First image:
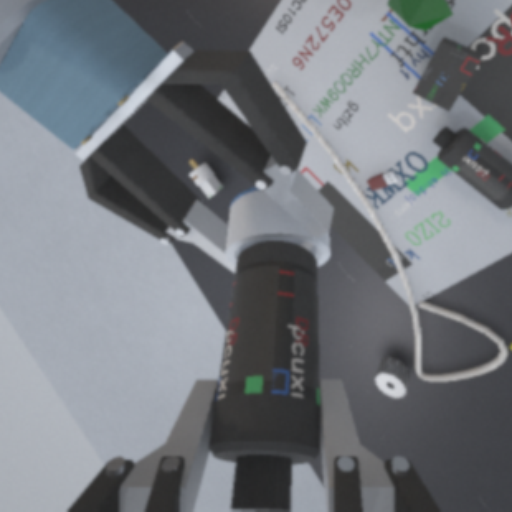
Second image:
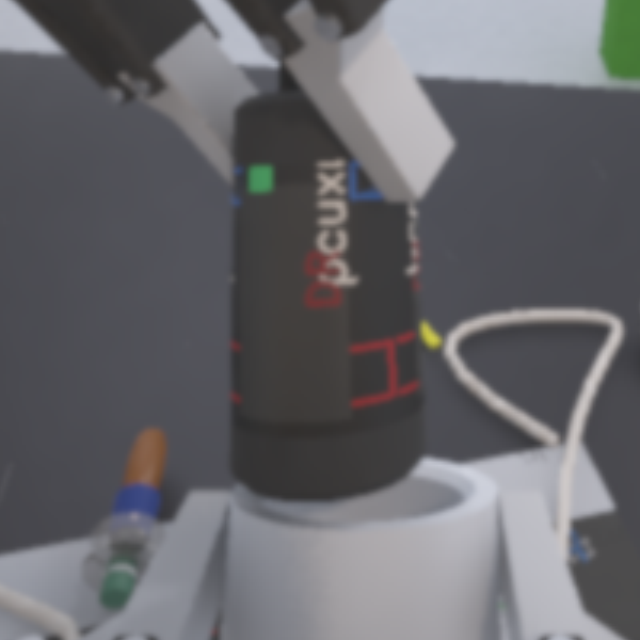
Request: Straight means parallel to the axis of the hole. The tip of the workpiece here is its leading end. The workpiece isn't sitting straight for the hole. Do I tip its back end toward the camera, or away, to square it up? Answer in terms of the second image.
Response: Away

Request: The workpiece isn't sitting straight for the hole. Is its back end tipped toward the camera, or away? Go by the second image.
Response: Toward

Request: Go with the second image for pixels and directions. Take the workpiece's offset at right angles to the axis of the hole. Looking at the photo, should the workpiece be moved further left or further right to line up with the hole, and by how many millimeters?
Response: Further right, 7.1 mm

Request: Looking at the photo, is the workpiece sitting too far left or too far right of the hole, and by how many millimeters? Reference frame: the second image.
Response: Too far left, 7.1 mm

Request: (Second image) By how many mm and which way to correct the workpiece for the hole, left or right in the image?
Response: 7.1 mm right

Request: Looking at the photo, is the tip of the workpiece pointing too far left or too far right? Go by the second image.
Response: It's pointing too far right.

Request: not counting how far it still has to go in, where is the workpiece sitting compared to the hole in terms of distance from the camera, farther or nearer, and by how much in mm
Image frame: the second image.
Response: nearer, 5.8 mm

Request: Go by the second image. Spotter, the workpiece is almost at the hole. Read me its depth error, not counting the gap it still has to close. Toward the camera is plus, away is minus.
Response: +5.8 mm

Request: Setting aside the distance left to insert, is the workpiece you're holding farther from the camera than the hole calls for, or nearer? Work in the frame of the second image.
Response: Nearer
